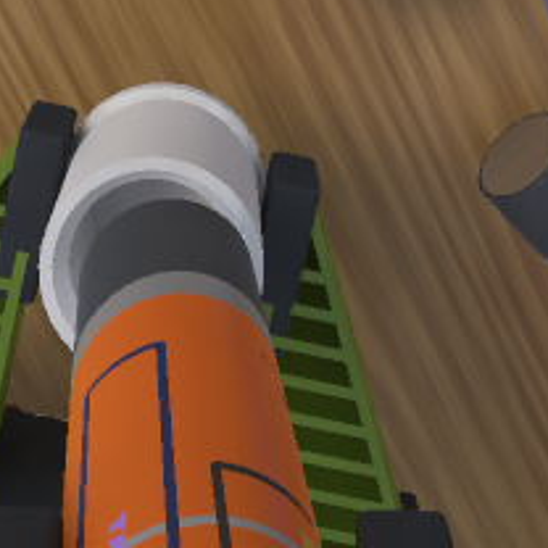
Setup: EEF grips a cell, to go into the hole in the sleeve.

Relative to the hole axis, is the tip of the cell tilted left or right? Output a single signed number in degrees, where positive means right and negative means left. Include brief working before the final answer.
Tip at (167, 283)
30 mm back along its center line: (182, 470)
If it were straight, that would be at (149, 455)
The difference has a component of 35.3 px right
At about 11.13 px/mm, that's 35.3 / 11.13 = 3.2 mm
Its back end leans asin(3.2 / 30) = 6° that way, so its tip points left
So: -6
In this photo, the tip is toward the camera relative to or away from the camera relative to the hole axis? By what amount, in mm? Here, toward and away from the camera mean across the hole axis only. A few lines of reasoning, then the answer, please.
Tip at (167, 283), hole at (151, 269)
Gap along the axis ≈ 11.8 mm
Pushed straight in, it lands at (171, 236)
Its miss has a component of 35.1 px toward the camera
Scale that way ≈ 7.64 px/mm
Offset = 35.1 / 7.64 = 4.6 mm
So: 4.6 mm toward
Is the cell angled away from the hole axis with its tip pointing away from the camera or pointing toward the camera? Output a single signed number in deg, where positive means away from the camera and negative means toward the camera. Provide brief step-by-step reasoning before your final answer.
Tip at (167, 283)
30 mm back along its center line: (182, 470)
If it were straight, that would be at (149, 455)
The difference has a component of 12.6 px away from the camera
At about 11.19 px/mm, that's 12.6 / 11.19 = 1.1 mm
Its back end leans asin(1.1 / 30) = 2° that way, so its tip points toward the camera
So: -2
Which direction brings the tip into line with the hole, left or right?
Left
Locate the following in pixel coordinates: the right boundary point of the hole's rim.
(235, 279)
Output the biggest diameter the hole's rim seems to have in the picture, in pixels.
170
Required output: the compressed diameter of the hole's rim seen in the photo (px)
168
